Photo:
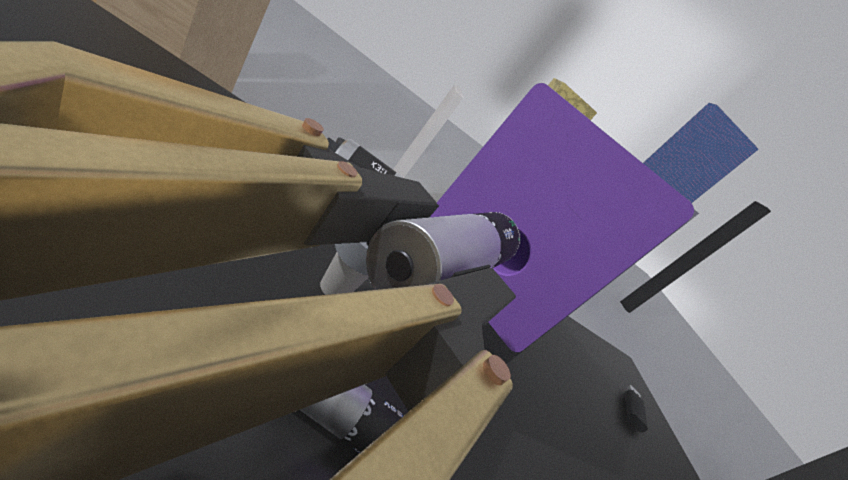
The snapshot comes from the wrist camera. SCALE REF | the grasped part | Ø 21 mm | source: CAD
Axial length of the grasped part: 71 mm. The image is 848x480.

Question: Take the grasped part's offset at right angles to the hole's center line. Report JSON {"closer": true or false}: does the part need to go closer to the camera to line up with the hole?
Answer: {"closer": false}
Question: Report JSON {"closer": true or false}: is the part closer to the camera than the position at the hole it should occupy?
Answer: {"closer": true}
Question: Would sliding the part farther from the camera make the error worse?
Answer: No
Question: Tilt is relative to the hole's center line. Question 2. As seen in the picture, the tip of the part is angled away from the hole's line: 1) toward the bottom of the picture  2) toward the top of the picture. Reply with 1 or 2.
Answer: 2
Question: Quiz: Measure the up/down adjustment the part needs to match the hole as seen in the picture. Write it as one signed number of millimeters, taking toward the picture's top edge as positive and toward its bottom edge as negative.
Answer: -6 mm
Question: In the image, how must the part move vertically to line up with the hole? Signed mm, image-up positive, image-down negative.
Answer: -6 mm
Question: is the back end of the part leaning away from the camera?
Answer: no
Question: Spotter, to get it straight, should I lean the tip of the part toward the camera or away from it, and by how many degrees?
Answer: Toward the camera, 5°
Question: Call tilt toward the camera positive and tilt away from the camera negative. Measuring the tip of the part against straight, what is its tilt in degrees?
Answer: -5°
